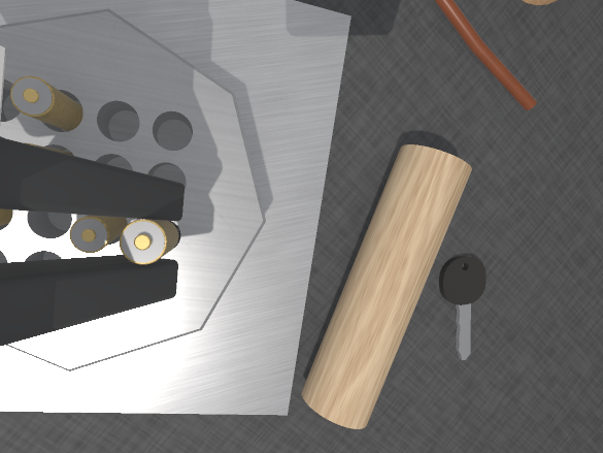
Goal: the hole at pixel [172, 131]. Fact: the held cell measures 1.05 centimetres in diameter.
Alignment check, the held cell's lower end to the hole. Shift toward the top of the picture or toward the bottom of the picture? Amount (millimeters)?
up, 35 mm
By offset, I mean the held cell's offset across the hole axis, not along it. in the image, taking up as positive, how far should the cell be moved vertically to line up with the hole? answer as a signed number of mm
+35 mm
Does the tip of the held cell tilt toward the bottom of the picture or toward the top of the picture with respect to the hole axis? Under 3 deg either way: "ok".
down
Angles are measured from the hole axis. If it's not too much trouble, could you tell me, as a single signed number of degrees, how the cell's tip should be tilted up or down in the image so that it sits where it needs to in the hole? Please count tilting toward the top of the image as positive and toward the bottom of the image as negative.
+6°
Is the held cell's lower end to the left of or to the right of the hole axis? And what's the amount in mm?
left, 3 mm
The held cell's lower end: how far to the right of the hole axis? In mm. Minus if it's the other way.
-3
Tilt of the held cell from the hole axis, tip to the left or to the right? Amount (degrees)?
right, 3 deg
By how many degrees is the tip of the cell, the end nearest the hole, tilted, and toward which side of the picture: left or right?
3° to the right
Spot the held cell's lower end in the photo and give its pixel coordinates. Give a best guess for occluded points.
(164, 235)
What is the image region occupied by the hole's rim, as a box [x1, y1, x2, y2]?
[152, 111, 192, 150]
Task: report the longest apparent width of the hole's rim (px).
41 px
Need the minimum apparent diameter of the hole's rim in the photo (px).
38 px
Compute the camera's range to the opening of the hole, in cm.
14.7 cm
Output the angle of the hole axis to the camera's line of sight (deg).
7 deg
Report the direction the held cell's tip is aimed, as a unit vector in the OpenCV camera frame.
[-0.18, -0.02, 0.98]
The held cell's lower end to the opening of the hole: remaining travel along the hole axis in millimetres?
Can't tell exactly when looking along the axis: probably 1 to 17 mm. A side view would help.
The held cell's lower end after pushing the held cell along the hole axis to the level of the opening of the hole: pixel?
(166, 232)
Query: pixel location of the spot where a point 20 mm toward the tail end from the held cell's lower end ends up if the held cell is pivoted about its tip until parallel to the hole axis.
(160, 245)
